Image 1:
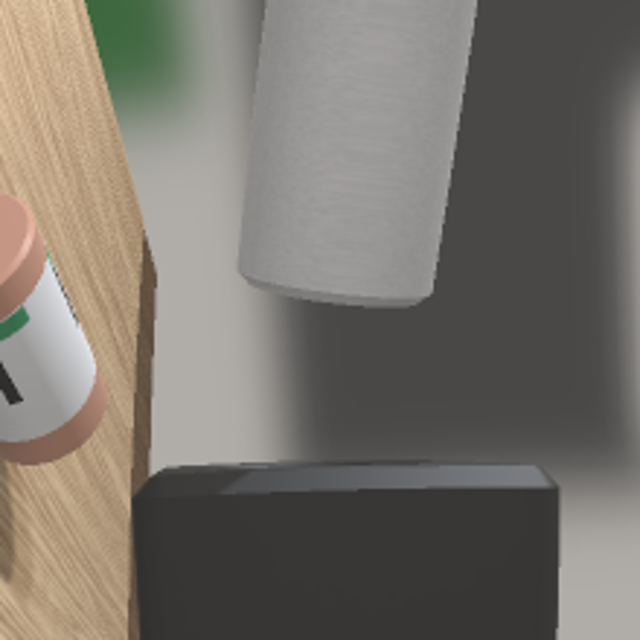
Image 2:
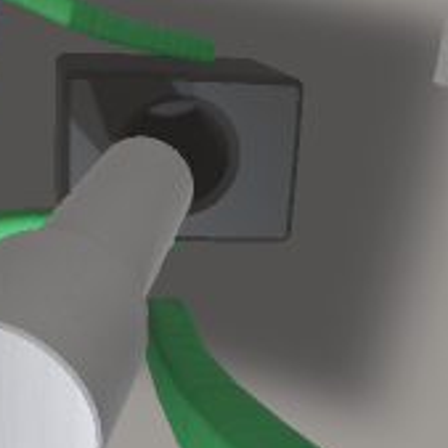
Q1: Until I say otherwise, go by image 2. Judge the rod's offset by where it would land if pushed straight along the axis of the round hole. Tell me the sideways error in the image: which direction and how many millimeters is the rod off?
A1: Left, 10.1 mm

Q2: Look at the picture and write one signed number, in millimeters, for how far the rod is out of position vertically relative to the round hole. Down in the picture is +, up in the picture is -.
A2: +1.7 mm

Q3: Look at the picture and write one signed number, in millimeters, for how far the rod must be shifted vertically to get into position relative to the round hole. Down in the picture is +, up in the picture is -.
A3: -1.7 mm

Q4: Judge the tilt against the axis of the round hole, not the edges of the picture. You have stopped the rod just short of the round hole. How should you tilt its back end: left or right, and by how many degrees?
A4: Right, 20°

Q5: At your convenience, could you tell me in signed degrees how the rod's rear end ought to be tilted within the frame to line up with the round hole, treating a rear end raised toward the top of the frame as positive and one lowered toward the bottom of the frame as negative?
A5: +5°

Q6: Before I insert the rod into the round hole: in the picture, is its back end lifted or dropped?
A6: Dropped
